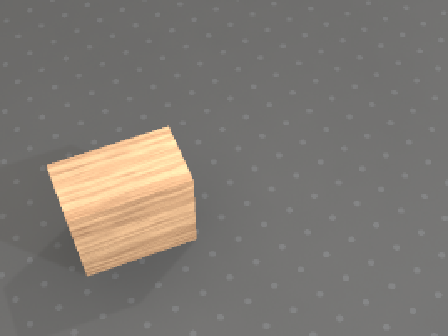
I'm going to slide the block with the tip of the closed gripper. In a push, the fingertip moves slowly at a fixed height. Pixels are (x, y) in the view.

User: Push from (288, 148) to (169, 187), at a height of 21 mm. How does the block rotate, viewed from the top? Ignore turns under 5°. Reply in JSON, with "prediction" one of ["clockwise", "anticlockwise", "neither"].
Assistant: {"prediction": "neither"}
